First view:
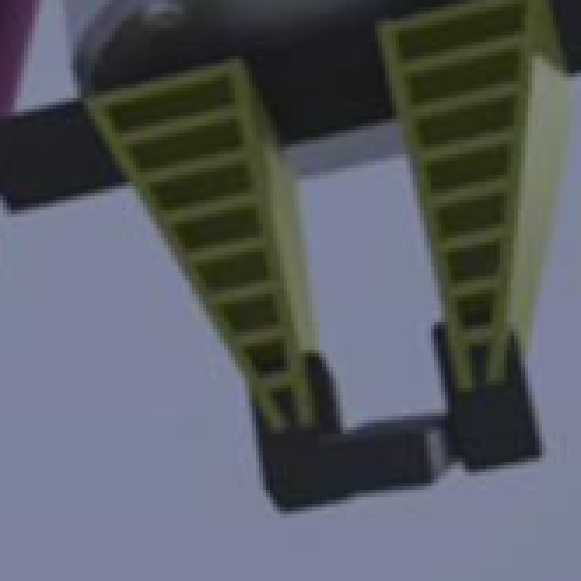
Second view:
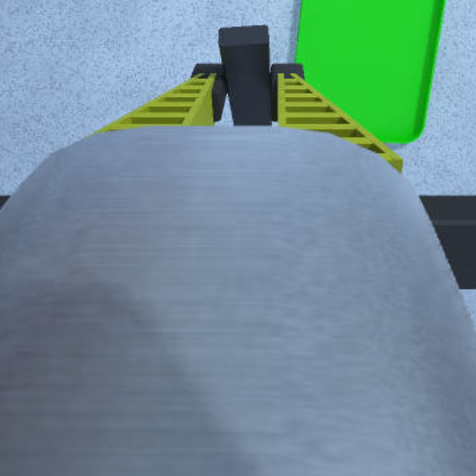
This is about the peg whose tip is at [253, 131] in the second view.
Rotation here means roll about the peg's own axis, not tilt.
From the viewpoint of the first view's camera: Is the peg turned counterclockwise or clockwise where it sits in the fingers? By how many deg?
5° clockwise
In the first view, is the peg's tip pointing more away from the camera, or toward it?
Toward
